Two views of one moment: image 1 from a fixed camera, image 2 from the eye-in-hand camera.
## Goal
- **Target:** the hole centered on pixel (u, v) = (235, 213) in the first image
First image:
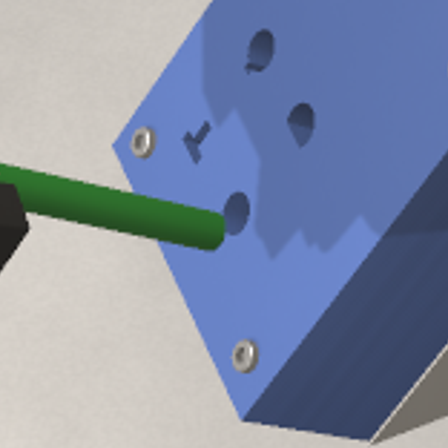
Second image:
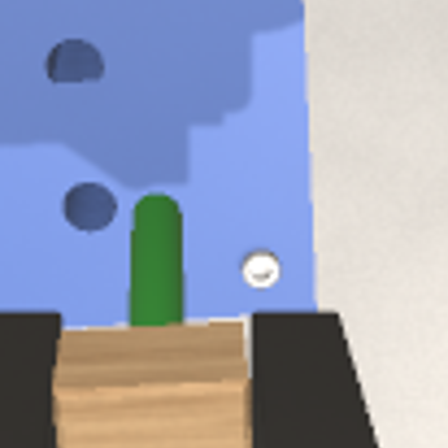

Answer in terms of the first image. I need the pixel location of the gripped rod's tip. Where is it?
(214, 232)

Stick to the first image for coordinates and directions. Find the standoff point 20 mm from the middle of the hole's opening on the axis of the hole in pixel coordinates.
(97, 181)

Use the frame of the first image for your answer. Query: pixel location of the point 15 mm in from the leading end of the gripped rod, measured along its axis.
(108, 208)

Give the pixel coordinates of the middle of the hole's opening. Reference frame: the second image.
(89, 207)

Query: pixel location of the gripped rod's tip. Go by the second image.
(156, 214)

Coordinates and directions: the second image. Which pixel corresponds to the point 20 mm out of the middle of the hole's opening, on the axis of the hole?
(80, 297)

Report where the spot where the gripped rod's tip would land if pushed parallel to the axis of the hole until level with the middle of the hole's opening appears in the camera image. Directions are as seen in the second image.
(157, 186)

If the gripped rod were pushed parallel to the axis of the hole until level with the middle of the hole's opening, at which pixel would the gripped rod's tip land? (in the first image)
(263, 242)

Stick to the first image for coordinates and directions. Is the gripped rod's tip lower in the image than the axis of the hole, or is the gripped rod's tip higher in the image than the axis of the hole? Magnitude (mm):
3 mm lower

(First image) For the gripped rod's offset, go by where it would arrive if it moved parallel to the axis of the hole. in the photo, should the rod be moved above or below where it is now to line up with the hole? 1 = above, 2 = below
1

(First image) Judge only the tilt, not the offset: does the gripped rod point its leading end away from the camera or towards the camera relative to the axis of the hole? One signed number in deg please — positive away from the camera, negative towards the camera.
0

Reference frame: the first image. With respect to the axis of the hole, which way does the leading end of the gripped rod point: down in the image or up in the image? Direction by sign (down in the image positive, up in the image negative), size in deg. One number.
0

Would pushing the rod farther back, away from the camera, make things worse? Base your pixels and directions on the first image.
No
